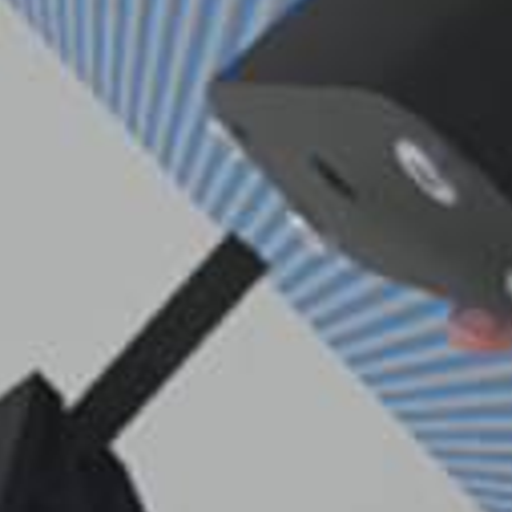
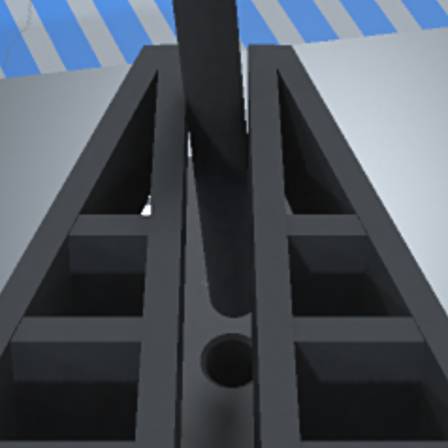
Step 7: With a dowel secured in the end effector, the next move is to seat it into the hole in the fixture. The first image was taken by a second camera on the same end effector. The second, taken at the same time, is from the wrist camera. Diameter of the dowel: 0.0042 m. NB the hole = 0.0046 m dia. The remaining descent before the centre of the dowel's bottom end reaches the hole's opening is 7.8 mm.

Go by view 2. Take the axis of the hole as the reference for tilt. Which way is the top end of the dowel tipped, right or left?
It's tipped left.

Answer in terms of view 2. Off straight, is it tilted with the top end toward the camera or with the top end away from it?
Top toward

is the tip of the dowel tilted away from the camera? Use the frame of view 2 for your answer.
yes

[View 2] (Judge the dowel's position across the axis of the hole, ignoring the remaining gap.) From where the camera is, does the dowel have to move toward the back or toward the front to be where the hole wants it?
front

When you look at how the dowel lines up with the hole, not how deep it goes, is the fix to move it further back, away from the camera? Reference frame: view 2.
No
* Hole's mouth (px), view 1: (335, 182)
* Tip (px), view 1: (249, 250)
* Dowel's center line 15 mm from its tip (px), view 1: (111, 402)
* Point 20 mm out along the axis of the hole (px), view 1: (133, 370)
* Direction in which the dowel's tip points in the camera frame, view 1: [0.68, -0.74, 0.05]
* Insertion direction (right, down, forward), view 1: [0.73, -0.68, 0.00]
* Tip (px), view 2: (234, 295)
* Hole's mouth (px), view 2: (232, 360)
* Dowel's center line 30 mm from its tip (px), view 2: (211, 71)
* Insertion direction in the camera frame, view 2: [0.00, 0.73, 0.69]
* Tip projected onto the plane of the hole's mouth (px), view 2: (234, 348)
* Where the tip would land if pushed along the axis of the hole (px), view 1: (327, 177)

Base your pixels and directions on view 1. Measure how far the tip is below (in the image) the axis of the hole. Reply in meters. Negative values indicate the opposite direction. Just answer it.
-0.001
